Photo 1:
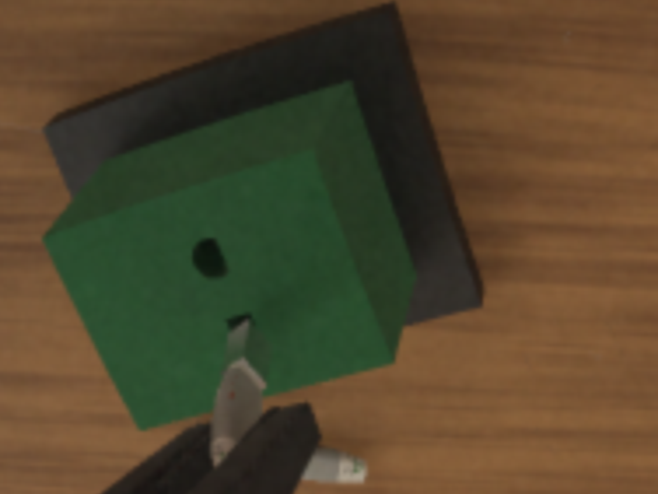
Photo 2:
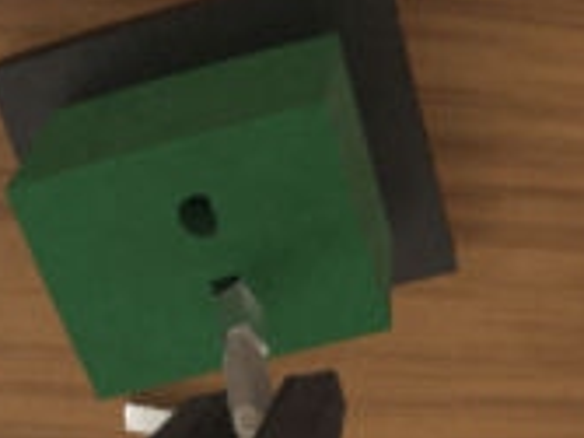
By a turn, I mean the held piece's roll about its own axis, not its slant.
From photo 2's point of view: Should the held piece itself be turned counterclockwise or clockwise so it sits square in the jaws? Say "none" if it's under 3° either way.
clockwise
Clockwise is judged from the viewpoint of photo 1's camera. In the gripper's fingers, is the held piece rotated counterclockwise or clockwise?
counterclockwise
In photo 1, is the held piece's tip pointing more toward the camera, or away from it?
away
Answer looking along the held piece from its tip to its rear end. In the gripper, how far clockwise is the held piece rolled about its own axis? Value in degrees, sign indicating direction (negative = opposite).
16
